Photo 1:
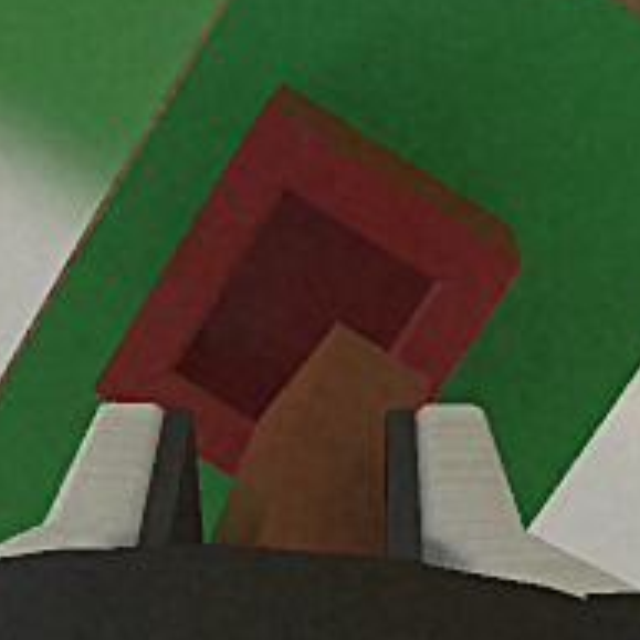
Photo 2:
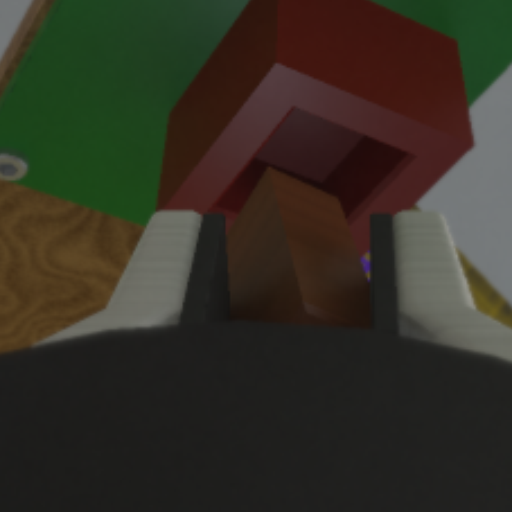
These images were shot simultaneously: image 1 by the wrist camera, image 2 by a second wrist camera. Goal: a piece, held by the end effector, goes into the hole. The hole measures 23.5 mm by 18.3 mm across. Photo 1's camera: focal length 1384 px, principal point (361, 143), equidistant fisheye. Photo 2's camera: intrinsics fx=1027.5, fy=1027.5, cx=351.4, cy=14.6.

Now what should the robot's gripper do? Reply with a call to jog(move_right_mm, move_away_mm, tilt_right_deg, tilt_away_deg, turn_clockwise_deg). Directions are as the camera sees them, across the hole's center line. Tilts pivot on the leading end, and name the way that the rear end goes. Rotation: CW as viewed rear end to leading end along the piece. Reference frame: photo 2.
jog(5.1, 3.7, -8, 21, -2)

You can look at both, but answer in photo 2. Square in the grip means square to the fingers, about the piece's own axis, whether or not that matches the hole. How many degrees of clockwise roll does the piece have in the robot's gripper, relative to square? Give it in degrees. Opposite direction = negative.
32
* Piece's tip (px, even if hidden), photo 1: (343, 397)
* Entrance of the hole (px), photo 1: (301, 329)
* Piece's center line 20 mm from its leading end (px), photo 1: (296, 539)
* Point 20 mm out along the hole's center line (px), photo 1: (284, 387)
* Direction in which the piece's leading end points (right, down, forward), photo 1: [0.20, -0.47, 0.86]
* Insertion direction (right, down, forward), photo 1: [0.04, -0.13, 0.99]
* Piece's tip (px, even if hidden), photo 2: (272, 228)
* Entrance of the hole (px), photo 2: (310, 184)
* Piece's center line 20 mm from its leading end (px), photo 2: (294, 320)
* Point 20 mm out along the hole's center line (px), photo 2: (310, 306)
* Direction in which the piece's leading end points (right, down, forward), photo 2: [-0.20, -0.33, 0.92]
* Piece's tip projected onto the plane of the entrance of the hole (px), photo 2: (274, 166)
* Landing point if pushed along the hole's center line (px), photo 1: (348, 365)
